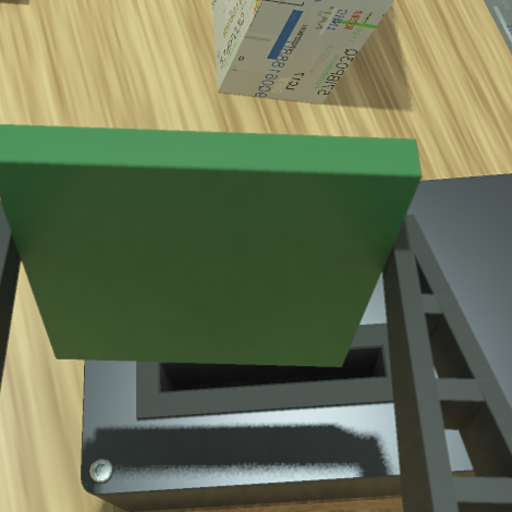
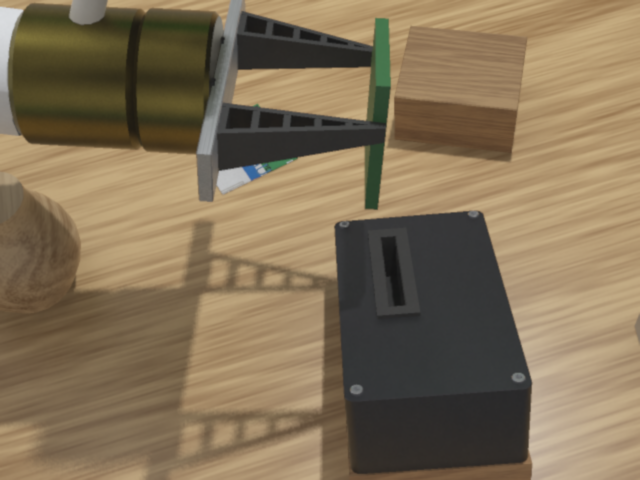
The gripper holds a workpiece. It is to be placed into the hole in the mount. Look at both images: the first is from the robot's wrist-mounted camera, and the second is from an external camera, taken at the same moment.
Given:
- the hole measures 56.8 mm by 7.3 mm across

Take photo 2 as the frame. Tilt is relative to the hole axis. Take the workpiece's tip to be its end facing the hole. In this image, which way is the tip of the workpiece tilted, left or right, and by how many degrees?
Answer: Left, 7 degrees
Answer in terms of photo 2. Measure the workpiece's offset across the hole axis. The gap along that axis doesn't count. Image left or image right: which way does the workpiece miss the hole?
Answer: Image left
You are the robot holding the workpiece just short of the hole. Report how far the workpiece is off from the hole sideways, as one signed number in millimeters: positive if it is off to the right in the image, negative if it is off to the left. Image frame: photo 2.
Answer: -7.6 mm
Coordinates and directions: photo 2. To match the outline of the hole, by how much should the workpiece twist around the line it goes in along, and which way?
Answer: Anticlockwise, 3°.
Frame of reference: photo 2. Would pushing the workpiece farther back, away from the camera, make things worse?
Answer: Yes
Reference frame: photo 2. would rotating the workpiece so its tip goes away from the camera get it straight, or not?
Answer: no
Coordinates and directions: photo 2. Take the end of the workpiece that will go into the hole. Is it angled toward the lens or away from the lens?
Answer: Away from the lens
